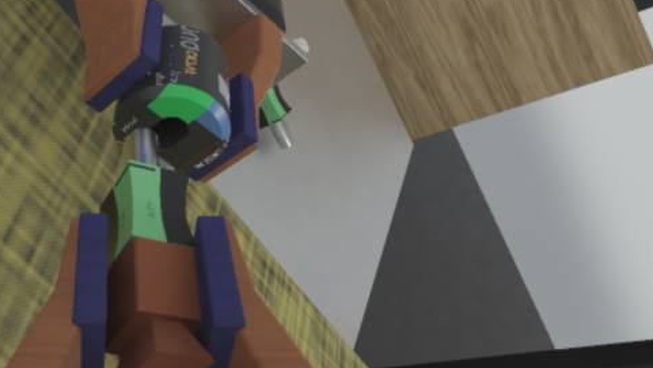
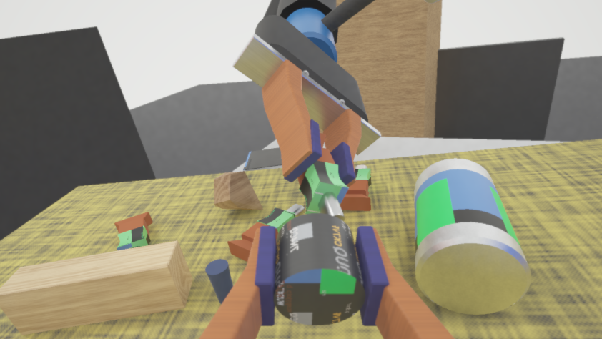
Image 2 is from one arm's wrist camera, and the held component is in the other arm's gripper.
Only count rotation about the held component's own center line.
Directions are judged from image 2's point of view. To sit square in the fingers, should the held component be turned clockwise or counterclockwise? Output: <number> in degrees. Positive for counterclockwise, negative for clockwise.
-19
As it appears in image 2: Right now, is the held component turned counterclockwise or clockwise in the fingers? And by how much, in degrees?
counterclockwise, 19°
